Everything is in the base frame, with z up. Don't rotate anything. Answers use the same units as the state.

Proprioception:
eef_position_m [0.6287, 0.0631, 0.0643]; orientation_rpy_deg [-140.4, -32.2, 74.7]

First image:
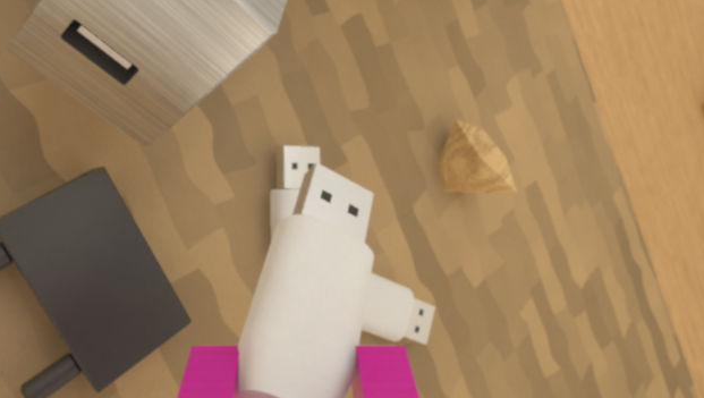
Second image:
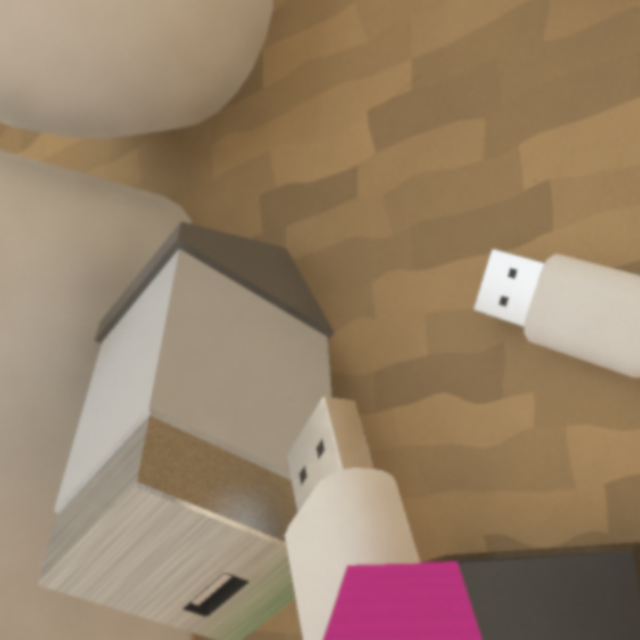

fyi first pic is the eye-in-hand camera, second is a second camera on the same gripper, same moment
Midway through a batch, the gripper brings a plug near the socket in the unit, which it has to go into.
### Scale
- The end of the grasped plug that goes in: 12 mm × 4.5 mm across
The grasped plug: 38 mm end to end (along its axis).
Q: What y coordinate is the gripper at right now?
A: 0.0631
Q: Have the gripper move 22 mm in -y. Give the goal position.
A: [0.6287, 0.0411, 0.0643]
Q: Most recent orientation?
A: [-140.4, -32.2, 74.7]
